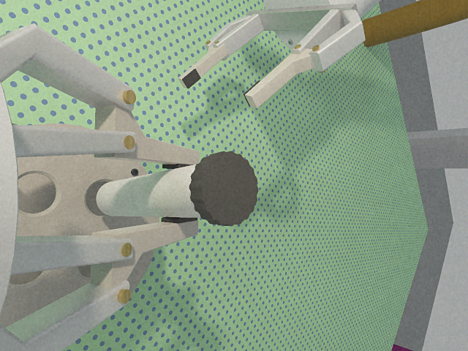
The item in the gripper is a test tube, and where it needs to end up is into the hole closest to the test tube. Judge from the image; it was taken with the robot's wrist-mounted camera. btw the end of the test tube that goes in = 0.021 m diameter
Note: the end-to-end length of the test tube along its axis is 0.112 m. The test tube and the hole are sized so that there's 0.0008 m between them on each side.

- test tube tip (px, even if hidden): [113, 198]
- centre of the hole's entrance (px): [104, 198]
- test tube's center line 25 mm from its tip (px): [130, 197]
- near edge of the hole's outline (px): [87, 196]
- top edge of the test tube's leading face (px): [115, 183]
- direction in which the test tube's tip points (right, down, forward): [-0.65, 0.09, 0.76]
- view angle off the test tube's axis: 20.1°
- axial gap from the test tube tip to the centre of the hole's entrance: 13.1 mm
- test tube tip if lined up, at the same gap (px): [114, 200]
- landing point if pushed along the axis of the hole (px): [104, 197]

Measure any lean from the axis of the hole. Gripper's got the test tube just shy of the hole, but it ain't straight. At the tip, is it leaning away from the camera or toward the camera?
Away

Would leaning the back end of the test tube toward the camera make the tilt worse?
Yes

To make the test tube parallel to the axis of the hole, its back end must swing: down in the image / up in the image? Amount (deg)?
4.5° down

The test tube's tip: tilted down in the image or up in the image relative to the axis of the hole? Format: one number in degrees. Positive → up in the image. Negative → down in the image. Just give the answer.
-4.5
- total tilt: 7.5°
